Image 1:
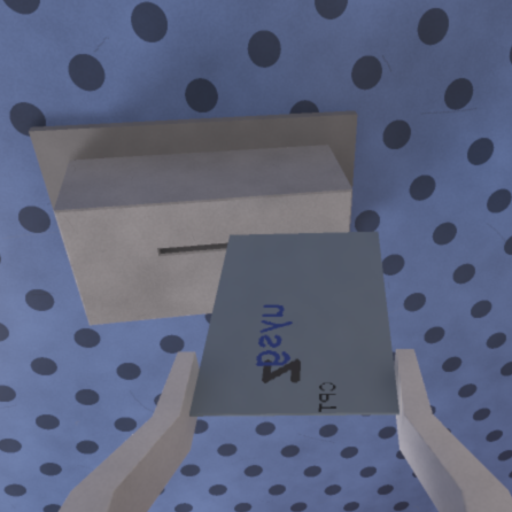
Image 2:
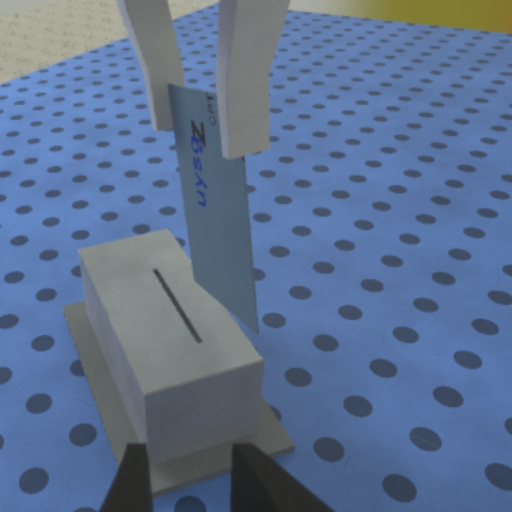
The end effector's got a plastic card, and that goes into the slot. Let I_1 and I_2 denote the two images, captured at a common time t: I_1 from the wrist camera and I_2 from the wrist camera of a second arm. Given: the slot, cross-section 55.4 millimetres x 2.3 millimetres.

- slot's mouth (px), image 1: [232, 246]
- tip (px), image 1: [303, 233]
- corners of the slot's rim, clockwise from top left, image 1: [159, 249], [302, 237], [302, 242], [160, 254]
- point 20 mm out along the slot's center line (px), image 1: [236, 273]
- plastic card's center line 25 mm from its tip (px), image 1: [301, 274]
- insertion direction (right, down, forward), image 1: [-0.18, -0.66, 0.73]
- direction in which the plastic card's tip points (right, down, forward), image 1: [0.03, -0.70, 0.71]
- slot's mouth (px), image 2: [176, 302]
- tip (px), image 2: [223, 305]
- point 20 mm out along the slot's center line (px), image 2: [175, 266]
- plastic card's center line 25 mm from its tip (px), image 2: [217, 249]
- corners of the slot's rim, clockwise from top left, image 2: [153, 269], [157, 268], [202, 340], [197, 342]
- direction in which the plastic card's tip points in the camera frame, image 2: [0.17, 0.88, 0.44]
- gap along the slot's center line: 14.7 mm
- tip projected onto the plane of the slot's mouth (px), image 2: [222, 331]
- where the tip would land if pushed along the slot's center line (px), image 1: [296, 215]
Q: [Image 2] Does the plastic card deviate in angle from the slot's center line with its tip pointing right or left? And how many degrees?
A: 7 degrees right
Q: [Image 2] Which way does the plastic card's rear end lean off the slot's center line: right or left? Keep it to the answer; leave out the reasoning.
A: left
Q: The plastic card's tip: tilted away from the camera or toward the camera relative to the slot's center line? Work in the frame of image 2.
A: toward
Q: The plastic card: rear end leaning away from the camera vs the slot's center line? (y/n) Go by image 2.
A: yes
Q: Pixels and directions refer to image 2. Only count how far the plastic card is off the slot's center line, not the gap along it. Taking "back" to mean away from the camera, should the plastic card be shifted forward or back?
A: back
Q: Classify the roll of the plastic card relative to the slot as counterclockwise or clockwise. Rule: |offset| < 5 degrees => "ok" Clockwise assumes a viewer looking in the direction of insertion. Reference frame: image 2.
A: ok
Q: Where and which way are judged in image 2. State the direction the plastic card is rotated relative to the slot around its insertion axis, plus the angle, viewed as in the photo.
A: counterclockwise, 3°
